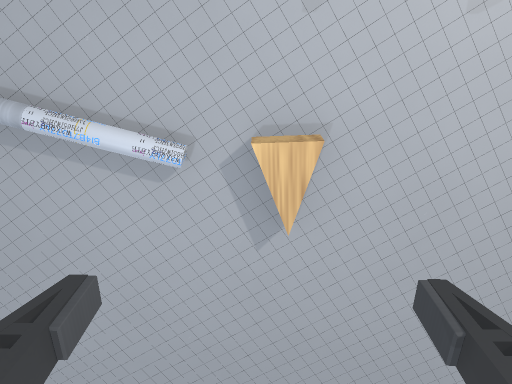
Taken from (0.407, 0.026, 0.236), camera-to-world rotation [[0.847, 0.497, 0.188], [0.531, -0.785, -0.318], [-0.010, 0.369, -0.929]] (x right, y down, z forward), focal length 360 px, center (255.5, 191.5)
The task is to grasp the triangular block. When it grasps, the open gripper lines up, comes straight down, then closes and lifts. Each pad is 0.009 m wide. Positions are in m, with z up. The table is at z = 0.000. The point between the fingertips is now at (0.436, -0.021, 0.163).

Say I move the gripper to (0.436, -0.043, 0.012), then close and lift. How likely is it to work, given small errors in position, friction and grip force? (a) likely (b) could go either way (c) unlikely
c

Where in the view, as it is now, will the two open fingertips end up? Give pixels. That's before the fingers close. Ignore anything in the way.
(182, 170) and (300, 171)
